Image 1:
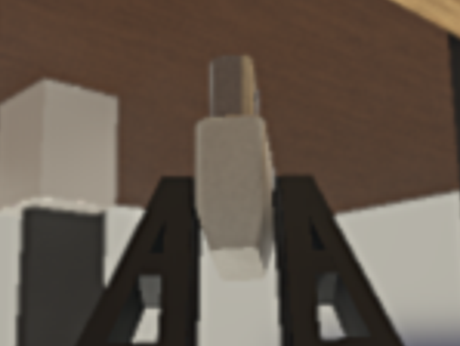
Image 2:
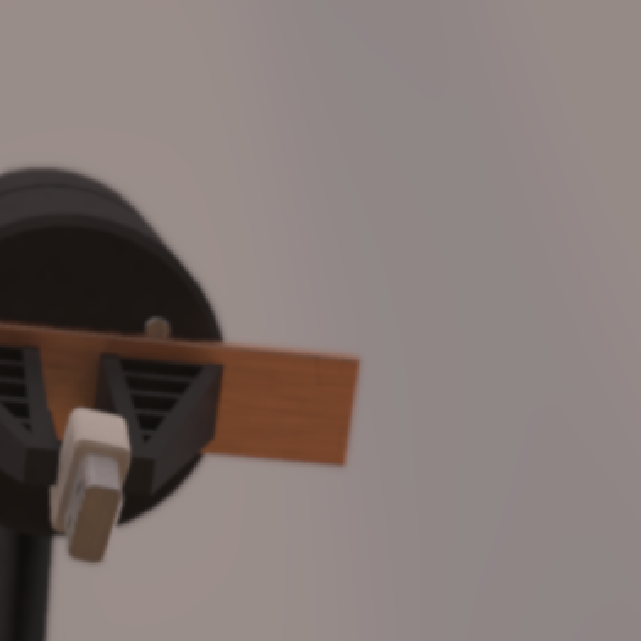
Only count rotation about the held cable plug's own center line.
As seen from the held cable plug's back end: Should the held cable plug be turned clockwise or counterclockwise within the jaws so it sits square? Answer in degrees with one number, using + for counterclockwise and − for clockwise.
-7

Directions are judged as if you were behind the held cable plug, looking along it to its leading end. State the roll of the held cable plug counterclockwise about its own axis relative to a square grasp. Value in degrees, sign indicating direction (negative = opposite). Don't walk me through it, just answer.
7

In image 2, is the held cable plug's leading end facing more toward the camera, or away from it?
toward
